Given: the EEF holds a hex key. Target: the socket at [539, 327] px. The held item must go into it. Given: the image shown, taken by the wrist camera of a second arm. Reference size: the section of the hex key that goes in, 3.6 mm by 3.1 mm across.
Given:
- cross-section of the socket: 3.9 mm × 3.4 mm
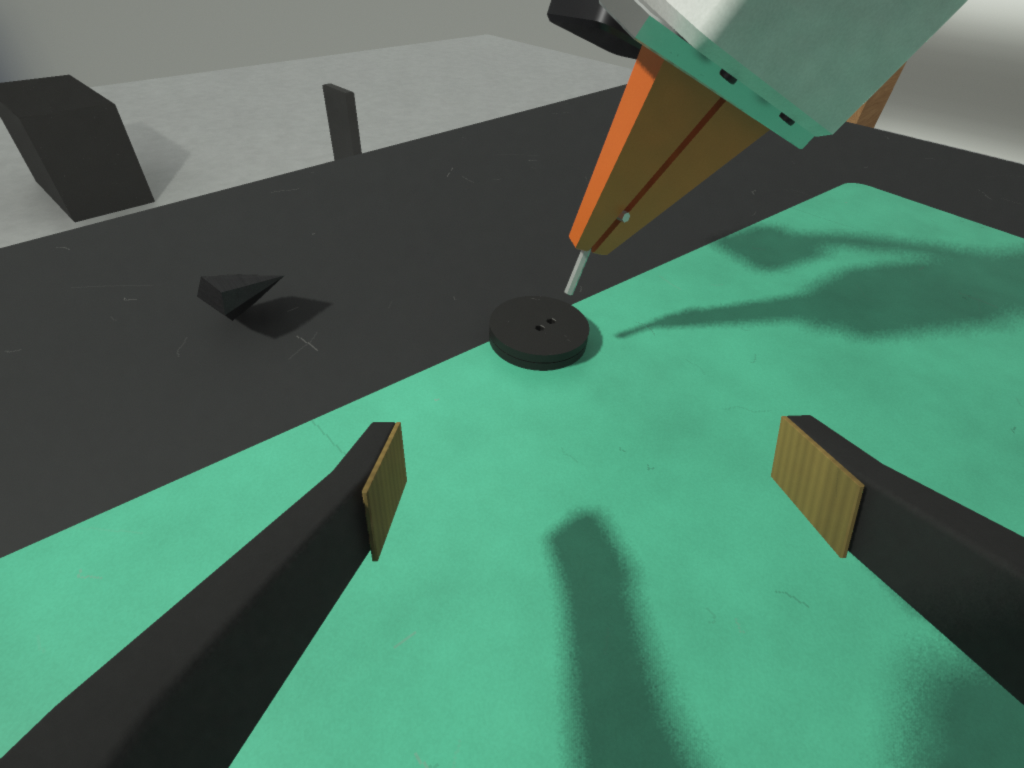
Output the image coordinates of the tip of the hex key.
(568, 293)
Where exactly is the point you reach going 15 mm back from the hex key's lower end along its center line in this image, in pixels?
(583, 256)
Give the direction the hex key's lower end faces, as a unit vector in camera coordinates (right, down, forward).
[-0.33, 0.85, 0.40]
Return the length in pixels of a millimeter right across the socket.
2.4
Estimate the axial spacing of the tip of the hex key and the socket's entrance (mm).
20.3 mm
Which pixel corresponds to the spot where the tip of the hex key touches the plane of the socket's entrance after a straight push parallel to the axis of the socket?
(561, 335)
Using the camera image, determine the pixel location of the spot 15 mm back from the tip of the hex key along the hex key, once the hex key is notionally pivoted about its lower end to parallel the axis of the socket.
(573, 258)
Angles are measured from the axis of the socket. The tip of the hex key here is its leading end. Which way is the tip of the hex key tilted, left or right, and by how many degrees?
Left, 14 degrees
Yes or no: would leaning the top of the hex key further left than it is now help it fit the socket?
yes
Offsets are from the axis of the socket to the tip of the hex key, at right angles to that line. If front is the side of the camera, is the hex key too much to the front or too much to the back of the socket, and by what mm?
Too much to the front, 3.6 mm.
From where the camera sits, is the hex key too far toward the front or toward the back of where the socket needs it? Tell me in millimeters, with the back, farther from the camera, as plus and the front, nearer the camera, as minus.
-3.6 mm
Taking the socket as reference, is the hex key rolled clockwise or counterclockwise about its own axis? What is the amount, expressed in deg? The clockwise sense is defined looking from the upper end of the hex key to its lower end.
Can't tell exactly from this view: somewhere between 31 deg clockwise and 16 deg counterclockwise. I'd look again from closer, or from another side.
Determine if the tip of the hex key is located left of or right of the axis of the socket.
right
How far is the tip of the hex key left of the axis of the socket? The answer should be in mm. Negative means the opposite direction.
-9.4
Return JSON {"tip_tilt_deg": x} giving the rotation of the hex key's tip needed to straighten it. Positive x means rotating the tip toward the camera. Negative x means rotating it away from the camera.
{"tip_tilt_deg": -19}
